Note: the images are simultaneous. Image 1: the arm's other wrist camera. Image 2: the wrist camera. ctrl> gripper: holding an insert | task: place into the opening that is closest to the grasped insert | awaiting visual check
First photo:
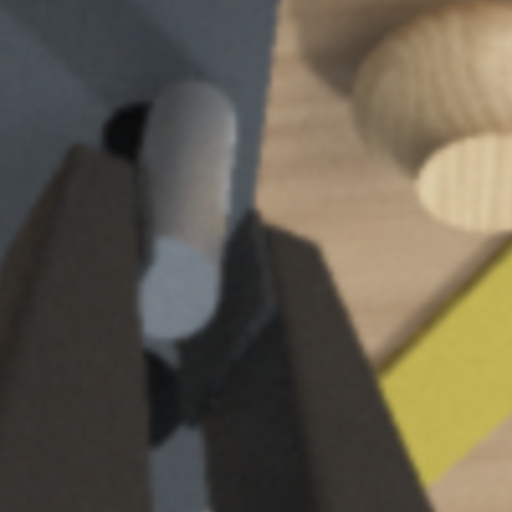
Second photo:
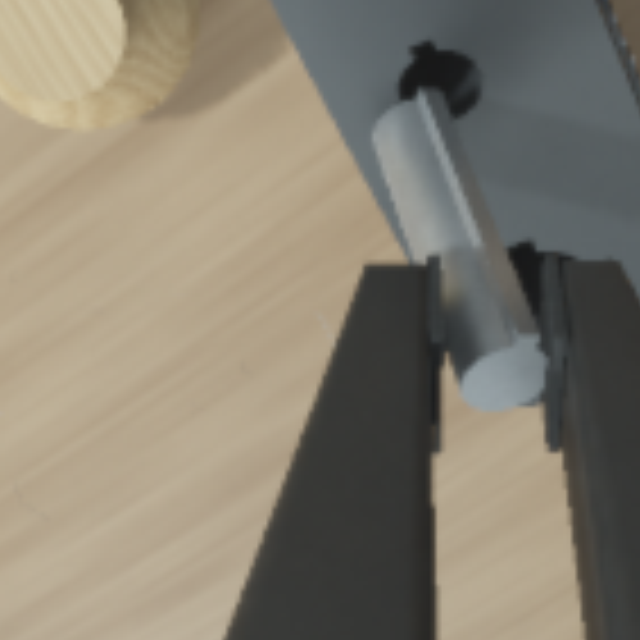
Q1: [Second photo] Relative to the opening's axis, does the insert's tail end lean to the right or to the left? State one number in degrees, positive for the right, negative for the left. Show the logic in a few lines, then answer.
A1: Tip at [412, 131]
30 mm back along its center line: [477, 303]
If it were straight, that would be at [434, 288]
The difference has a component of 39.7 px to the right
At about 9.19 px/mm, that's 39.7 / 9.19 = 4.3 mm
Its tail end leans asin(4.3 / 30) = 8° that way, so its tip points to the left
Final answer: 8
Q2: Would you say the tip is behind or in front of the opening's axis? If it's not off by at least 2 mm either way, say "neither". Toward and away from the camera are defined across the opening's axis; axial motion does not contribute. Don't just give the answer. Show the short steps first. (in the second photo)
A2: The second photo: tip at [412, 131], opening at [440, 86]
The first photo: tip at [192, 121], opening at [143, 141]
Let g be the gap along the axis, d the offset away from the second photo's camera, and s the offset to the right in the second photo
s ≈ -4.3 mm
In the second photo it looks 4.8 mm out along the axis: 0.56 g + 0.83 d + 0.02 s = 4.8
In the first photo it looks -2.3 mm out along the axis: 0.52 g - 0.8 d - 0.29 s = -2.3
Solving: g = 1.1 mm, d = 5.1 mm
Final answer: behind
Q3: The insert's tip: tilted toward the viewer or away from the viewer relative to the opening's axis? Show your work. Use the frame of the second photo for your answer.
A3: Tip at [412, 131]
30 mm back along its center line: [477, 303]
If it were straight, that would be at [434, 288]
The difference has a component of 24.7 px away from the viewer
At about 6.91 px/mm, that's 24.7 / 6.91 = 3.6 mm
Its tail end leans asin(3.6 / 30) = 7° that way, so its tip points toward the viewer
Final answer: toward
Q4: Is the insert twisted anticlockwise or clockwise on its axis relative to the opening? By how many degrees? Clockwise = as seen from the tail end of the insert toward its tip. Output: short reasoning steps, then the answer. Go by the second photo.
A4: Across its tip, its midline runs from [375, 126] to [448, 136]
Matched to the opening, that would run from [376, 148] to [449, 114]
So it's rolled about 42° clockwise
Final answer: 42° clockwise
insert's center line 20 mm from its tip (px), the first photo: [180, 193]
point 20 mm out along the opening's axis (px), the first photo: [143, 242]
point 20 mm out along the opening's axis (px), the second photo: [457, 184]
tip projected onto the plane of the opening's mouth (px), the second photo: [411, 126]
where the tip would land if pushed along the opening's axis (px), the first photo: [192, 116]
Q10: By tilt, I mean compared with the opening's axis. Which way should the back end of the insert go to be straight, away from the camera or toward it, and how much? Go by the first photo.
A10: Away from the camera, 9 degrees.
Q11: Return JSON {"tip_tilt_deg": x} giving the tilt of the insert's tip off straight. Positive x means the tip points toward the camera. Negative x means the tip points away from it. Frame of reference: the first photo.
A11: {"tip_tilt_deg": -9}
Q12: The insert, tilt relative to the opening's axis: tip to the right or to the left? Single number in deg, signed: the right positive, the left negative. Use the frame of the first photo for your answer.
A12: 5
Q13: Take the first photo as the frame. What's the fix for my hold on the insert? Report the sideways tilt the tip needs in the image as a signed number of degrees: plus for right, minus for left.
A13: -5°
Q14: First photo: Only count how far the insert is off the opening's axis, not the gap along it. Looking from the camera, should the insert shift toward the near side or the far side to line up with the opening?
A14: Far side
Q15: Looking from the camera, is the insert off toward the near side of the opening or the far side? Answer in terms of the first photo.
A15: Near side
